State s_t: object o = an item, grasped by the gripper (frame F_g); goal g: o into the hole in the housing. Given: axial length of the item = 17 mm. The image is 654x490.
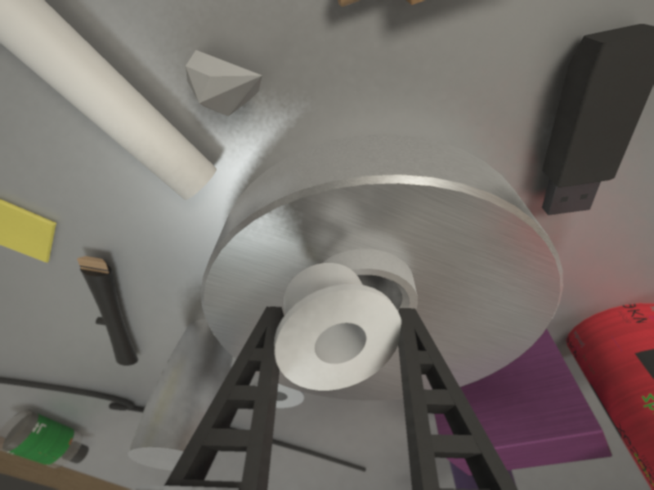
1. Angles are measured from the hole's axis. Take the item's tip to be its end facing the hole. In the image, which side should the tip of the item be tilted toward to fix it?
Right

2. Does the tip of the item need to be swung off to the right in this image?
Yes.

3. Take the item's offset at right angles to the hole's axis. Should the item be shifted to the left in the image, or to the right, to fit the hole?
It should be shifted to the right.

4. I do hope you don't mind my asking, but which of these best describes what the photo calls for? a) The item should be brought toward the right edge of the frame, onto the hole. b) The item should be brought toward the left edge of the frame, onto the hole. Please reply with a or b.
a

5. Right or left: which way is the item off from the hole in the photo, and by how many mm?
Left, 10.9 mm

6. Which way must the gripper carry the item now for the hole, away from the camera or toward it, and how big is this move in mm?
Away from the camera, 8.3 mm.

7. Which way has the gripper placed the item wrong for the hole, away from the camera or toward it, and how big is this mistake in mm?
Toward the camera, 8.3 mm.

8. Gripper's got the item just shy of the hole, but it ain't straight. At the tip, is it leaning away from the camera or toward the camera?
Away

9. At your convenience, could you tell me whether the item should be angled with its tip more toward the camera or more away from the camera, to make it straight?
Toward

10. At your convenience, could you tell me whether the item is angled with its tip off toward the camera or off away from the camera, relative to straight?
Away
